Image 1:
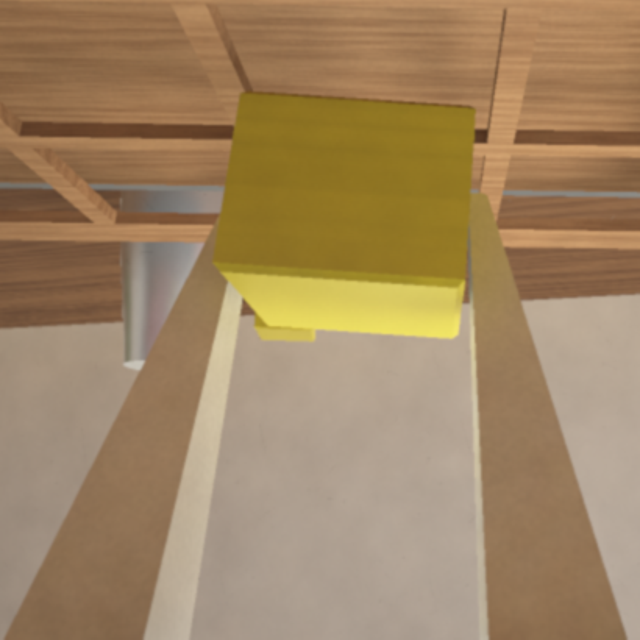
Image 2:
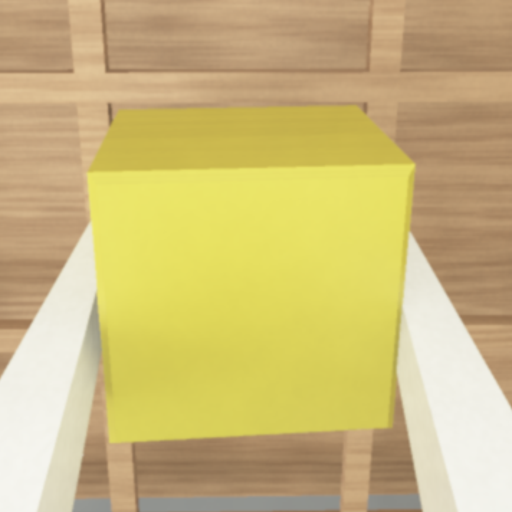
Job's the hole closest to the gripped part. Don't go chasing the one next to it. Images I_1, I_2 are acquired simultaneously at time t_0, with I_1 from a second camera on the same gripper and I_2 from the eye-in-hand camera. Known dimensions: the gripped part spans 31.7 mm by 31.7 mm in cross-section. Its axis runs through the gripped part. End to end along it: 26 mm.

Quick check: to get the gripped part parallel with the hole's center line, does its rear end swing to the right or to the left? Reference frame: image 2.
Left

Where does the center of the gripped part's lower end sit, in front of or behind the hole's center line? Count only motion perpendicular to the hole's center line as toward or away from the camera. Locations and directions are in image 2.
In front

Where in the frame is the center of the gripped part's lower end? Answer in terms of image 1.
(368, 147)

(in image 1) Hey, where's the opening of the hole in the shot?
(368, 84)

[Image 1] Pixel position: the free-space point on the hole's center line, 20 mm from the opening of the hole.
(362, 208)

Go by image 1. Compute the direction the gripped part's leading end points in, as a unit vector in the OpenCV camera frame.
[0.07, -0.95, 0.30]

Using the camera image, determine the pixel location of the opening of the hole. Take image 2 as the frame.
(238, 221)

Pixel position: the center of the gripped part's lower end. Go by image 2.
(239, 213)

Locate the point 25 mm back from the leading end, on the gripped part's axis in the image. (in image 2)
(253, 312)

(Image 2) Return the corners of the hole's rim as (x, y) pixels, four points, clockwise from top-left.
(107, 103), (367, 102), (354, 326), (123, 328)

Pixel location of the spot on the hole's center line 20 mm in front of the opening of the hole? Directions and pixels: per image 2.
(238, 288)

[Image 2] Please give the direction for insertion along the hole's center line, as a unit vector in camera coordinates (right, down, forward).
[-0.02, -0.30, 0.95]

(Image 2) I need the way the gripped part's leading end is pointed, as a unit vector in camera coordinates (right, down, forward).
[-0.07, -0.30, 0.95]

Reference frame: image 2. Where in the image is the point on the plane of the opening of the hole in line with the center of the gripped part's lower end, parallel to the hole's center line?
(239, 192)

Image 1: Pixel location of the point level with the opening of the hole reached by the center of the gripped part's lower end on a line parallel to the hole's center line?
(370, 100)

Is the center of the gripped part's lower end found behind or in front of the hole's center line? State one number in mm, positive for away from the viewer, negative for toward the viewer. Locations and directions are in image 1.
5

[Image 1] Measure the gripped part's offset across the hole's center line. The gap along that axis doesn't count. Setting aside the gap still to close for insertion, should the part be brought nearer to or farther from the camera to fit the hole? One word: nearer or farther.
nearer
